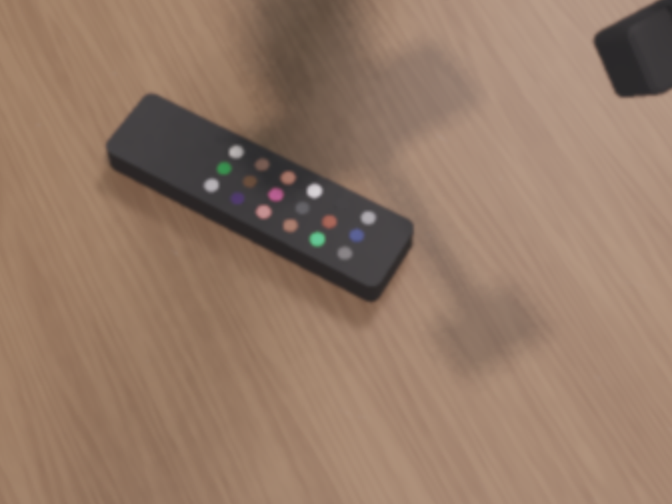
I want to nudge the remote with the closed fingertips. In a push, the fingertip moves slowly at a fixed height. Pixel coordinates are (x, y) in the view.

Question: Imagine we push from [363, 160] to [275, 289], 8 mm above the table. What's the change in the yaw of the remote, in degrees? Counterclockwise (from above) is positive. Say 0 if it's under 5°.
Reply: -44

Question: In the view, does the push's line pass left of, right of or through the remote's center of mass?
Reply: Right of it

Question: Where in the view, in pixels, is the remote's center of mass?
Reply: [257, 193]

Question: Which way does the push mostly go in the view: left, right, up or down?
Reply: down
